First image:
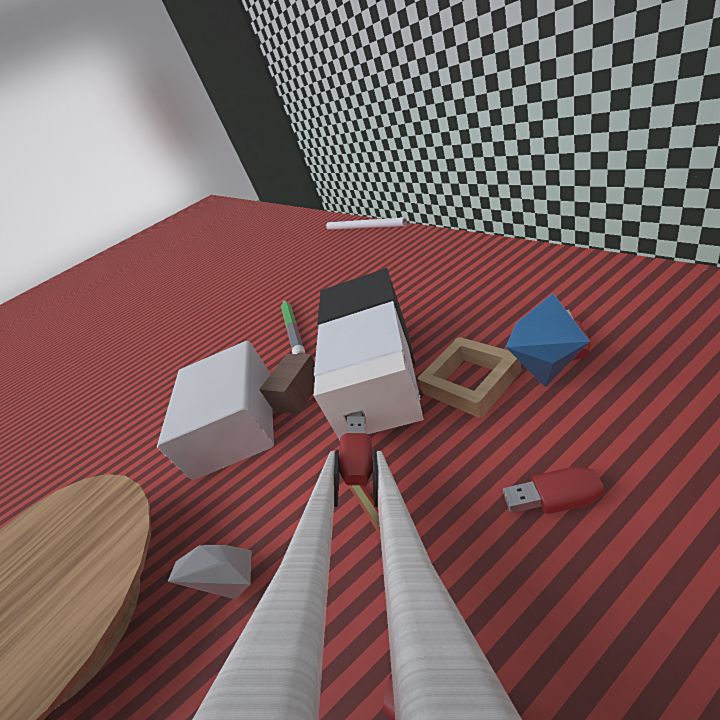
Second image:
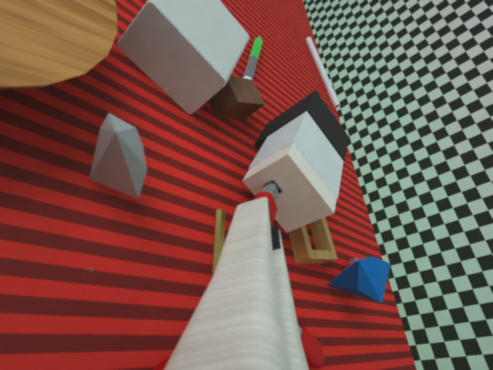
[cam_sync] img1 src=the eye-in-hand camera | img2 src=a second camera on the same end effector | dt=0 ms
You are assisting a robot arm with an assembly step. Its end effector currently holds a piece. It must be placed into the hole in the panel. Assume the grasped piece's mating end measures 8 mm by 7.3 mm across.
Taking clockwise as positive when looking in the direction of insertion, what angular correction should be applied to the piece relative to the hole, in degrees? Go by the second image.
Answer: -20°

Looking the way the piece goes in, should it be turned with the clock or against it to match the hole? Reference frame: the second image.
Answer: Against it
